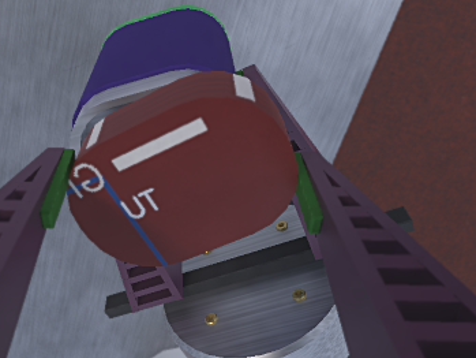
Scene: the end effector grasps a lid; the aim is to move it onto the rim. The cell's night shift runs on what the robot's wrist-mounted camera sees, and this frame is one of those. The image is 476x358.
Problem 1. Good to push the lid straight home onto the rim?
Not yet. Turn the lid 12° clockwise, as seen from its tail end. Move the lid 6 mm left and 5 mm farther from the camera. Then push it straight on.

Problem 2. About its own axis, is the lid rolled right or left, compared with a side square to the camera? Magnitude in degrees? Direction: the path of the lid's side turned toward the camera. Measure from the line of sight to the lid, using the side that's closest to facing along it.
Left, 31°

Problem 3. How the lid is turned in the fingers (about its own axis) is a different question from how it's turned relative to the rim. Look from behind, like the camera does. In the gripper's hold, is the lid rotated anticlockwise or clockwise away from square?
It's rotated anticlockwise by 29 degrees.

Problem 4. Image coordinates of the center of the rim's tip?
(156, 147)

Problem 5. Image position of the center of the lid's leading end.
(181, 157)

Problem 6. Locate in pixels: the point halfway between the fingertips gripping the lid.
(181, 157)

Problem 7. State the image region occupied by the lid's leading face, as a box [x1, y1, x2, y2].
[80, 70, 287, 228]

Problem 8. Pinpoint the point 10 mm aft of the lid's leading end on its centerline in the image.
(180, 181)

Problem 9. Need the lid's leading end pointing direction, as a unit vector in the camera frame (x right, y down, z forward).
[0.04, -0.54, 0.84]

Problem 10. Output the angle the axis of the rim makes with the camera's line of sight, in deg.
30°

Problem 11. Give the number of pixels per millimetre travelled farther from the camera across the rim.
3.3

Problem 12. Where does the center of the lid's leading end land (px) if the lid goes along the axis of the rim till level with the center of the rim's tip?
(182, 130)
